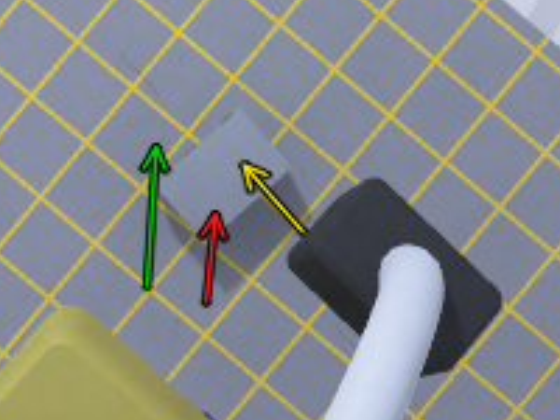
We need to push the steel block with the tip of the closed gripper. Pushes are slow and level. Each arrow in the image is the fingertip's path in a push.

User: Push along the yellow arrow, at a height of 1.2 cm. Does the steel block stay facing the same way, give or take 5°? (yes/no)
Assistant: no
